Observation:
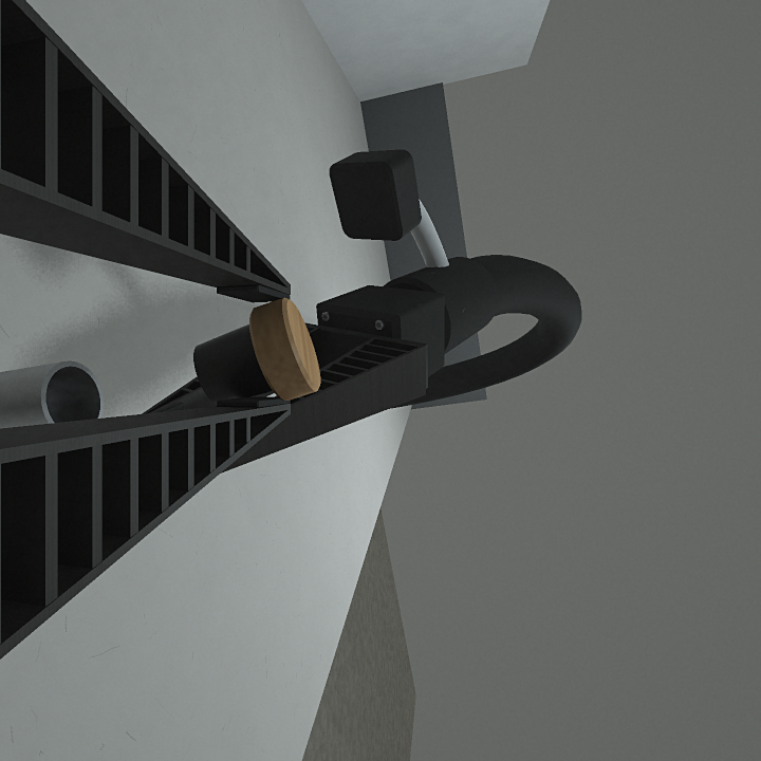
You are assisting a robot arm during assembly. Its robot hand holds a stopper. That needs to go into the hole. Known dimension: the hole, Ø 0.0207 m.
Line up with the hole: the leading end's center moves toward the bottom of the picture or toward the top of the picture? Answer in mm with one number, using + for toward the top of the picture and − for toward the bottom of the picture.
-1.5

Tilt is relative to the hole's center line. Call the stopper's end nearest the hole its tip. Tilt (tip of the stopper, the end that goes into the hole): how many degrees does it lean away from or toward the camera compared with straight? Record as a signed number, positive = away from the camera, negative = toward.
-7°

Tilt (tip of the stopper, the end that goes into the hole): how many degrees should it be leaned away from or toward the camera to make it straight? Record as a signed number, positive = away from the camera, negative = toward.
7°

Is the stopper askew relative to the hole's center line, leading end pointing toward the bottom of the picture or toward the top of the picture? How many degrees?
9 degrees down

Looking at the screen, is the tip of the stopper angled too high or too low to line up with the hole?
Too low
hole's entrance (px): x=75, y=400
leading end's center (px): x=209, y=374
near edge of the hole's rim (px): x=46, y=404
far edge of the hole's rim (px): x=99, y=396
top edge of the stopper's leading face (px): x=199, y=344
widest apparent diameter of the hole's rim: 68 px
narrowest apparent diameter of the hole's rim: 53 px
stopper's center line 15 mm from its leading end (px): x=259, y=358
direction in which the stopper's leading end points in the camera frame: [-0.95, 0.31, 0.04]
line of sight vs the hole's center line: 48 degrees
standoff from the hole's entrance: 44.6 mm
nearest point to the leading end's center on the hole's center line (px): x=211, y=379
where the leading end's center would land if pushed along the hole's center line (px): x=73, y=395
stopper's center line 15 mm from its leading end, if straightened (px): x=258, y=367
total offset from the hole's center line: 1.5 mm
